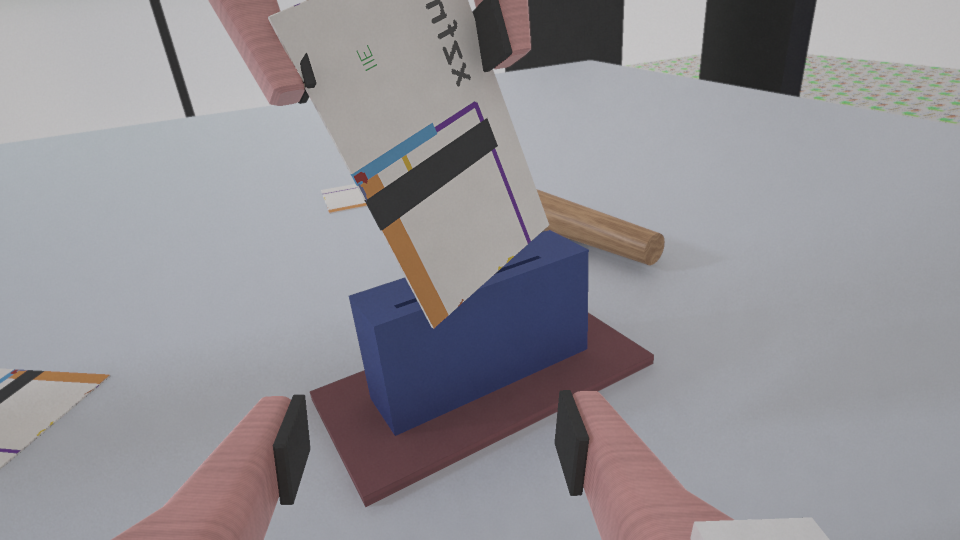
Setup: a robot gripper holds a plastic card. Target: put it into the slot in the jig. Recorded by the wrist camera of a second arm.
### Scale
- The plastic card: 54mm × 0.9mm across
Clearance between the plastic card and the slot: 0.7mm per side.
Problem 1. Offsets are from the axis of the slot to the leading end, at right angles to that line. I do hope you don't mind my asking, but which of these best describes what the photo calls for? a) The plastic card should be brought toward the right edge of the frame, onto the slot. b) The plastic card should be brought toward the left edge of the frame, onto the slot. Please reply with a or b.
b
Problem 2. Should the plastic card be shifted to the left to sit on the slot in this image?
Yes
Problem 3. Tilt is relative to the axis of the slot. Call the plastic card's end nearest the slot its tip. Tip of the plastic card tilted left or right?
Right
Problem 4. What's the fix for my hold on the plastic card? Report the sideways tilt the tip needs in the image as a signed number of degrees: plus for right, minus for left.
-16.9°
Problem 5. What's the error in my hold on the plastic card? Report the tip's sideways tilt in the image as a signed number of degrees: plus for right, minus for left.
16.9°
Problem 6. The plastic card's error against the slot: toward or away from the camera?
Toward
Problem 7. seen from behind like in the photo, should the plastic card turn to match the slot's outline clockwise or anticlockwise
clockwise
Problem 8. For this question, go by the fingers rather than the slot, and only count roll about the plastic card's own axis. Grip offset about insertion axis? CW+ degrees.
-13.1°
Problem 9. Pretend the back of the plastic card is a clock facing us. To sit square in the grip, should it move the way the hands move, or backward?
It should move the way the hands move, 13.1°.
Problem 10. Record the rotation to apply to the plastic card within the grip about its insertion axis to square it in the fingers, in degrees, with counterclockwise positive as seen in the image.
-13.1°
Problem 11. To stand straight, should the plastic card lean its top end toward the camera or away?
away
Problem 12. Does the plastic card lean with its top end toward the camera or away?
toward
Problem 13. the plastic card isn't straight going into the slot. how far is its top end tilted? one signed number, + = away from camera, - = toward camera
-1.8°
